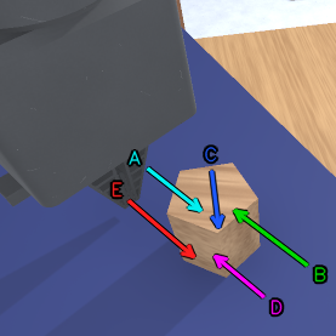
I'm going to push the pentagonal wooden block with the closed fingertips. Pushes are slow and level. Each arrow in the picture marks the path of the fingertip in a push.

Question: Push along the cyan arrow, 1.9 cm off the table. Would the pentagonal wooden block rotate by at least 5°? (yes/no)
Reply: no
